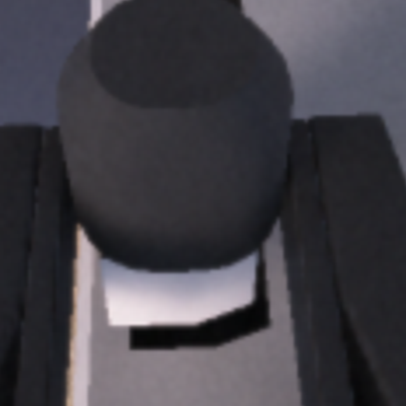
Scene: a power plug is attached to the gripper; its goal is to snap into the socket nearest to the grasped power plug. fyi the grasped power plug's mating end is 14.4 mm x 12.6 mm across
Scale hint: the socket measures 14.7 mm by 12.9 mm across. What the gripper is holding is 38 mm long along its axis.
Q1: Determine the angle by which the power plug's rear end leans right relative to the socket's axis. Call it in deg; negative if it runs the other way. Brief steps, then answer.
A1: Tip at x=180, y=263
30 mm back along its center line: x=175, y=107
If it were straight, that would be at x=176, y=107
The difference has a component of 1.2 px left
At about 12.12 px/mm, that's 1.2 / 12.12 = 0.1 mm
Its rear end leans asin(0.1 / 30) = 0° that way
Answer: 0
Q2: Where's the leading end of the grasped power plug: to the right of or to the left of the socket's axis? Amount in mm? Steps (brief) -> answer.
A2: Tip at x=180, y=263, socket at x=198, y=286
Gap along the axis ≈ 3.6 mm
Pushed straight in, it lands at x=181, y=278
Its miss has a component of 17.5 px left
Scale that way ≈ 9.34 px/mm
Offset = 17.5 / 9.34 = 1.9 mm
Answer: left, 1.9 mm
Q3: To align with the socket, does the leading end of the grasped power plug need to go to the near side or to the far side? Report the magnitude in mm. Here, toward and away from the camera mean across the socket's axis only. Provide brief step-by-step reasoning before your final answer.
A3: Tip at x=180, y=263, socket at x=198, y=286
Gap along the axis ≈ 3.6 mm
Pushed straight in, it lands at x=181, y=278
Its miss has a component of 8.3 px to the far side
Scale that way ≈ 9.19 px/mm
Offset = 8.3 / 9.19 = 0.9 mm
Answer: near side, 0.9 mm
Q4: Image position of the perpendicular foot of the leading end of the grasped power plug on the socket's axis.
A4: x=198, y=271
